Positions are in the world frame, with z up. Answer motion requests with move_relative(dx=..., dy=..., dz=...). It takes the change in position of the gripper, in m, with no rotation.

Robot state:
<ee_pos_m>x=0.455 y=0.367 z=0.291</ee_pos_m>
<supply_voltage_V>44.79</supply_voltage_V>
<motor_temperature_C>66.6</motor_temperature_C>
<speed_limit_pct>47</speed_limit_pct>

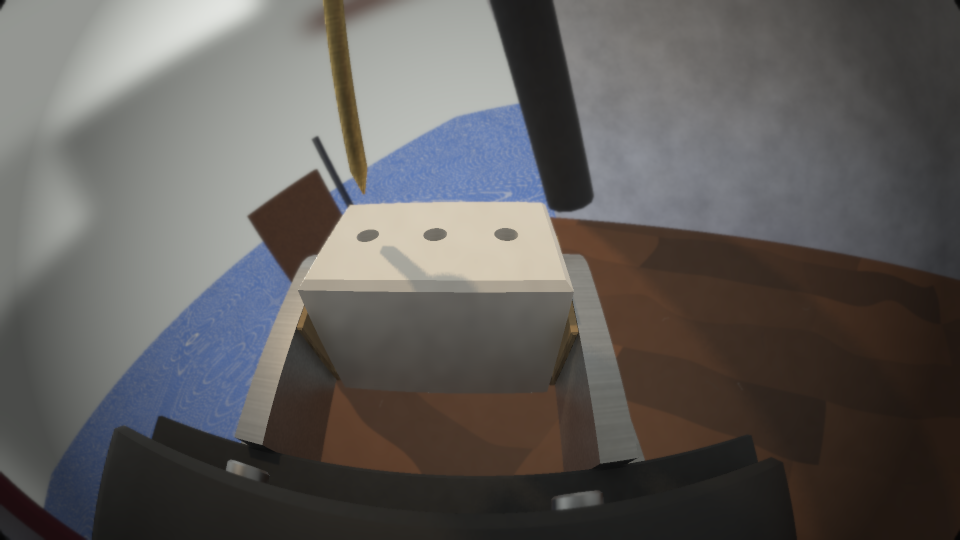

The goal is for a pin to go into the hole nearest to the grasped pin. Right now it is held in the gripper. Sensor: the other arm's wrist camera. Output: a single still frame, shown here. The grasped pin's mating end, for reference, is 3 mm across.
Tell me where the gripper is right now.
x=0.455 y=0.367 z=0.291
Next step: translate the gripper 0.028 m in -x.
move_relative(dx=-0.028, dy=0.000, dz=0.000)
